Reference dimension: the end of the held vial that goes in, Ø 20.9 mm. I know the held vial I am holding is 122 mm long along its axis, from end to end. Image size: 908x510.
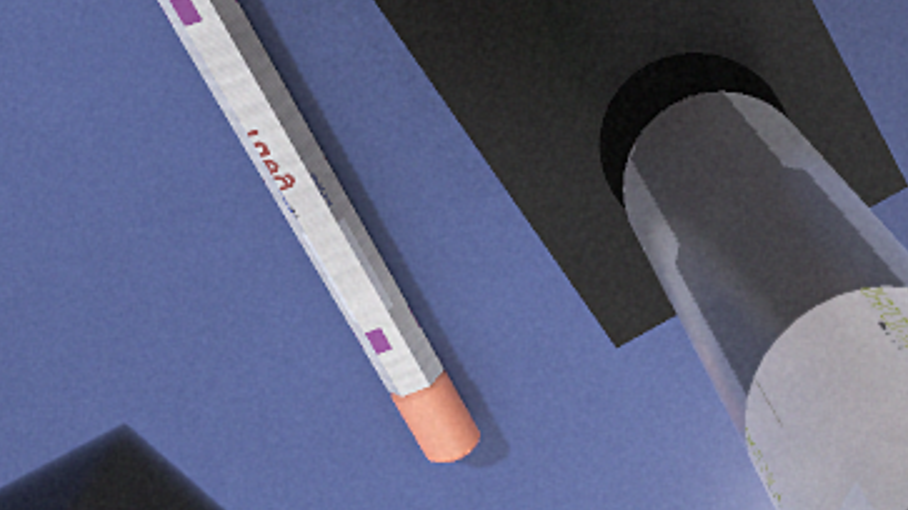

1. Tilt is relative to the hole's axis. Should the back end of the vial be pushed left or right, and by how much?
Left, 5°

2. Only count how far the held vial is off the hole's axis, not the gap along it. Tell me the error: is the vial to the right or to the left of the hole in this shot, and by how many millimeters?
To the right, 1 millimeter

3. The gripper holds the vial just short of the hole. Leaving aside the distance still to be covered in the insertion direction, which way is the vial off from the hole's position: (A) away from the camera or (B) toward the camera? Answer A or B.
A

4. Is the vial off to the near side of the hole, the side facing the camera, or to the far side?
far

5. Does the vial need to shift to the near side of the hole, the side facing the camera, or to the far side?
near
